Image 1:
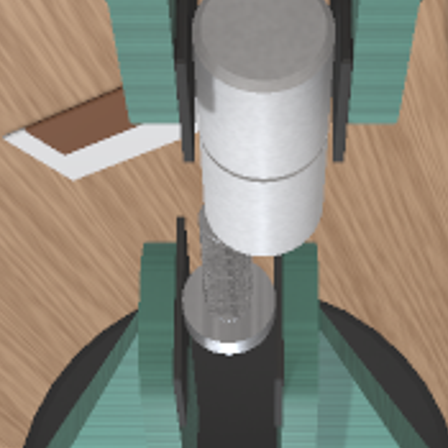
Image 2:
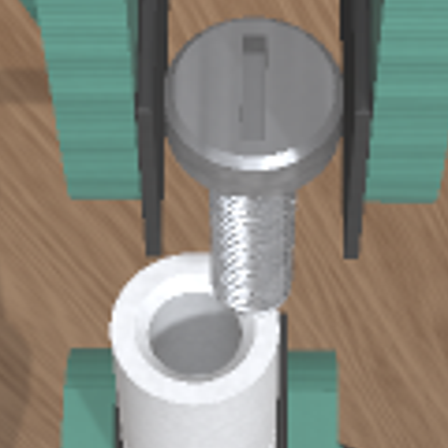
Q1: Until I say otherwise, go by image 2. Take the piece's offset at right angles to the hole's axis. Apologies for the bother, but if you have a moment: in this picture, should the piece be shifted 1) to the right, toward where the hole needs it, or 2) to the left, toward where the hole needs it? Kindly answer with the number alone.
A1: 2

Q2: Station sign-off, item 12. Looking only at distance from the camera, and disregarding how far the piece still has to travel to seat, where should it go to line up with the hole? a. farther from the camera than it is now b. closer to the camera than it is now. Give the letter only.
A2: b

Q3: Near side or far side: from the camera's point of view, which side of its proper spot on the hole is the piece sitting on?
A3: Far side
